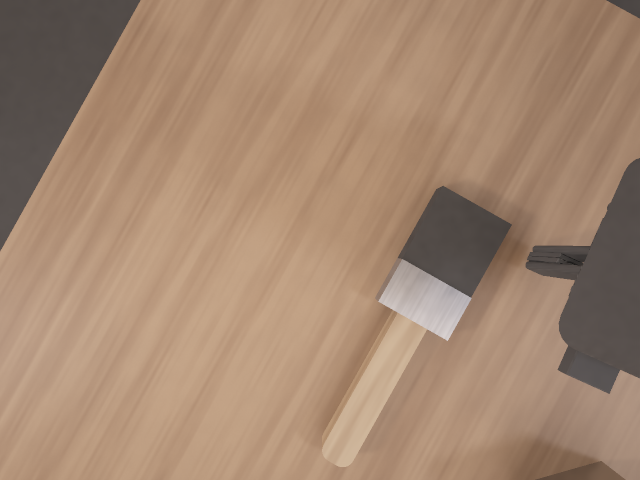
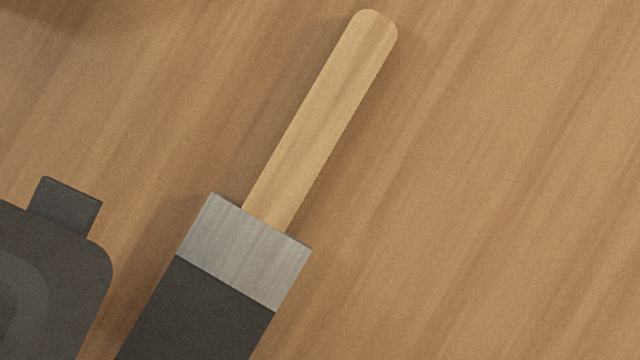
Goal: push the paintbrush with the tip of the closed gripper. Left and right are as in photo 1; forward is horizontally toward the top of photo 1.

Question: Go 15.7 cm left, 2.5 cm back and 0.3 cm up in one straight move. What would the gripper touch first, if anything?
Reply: The paintbrush
